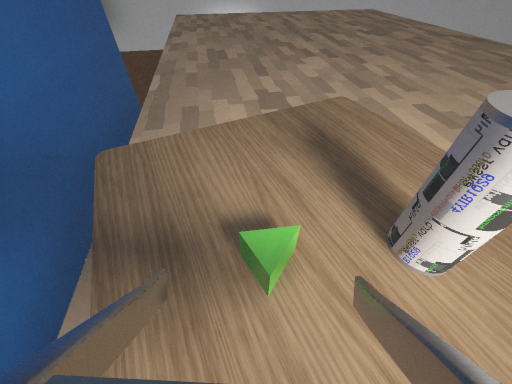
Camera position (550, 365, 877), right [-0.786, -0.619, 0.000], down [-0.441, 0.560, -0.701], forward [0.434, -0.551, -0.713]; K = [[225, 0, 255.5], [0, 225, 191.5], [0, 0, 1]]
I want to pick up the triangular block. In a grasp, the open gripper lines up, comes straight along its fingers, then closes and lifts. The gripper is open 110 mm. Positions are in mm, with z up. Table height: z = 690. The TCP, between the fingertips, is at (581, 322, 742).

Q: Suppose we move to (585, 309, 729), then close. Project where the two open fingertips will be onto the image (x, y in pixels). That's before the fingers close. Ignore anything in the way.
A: (185, 273) and (349, 280)

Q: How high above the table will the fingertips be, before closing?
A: 39 mm

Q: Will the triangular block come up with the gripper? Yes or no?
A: No

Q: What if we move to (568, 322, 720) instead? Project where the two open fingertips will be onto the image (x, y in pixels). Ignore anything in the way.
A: (189, 310) and (362, 317)

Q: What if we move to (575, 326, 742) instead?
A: (167, 295) and (360, 303)
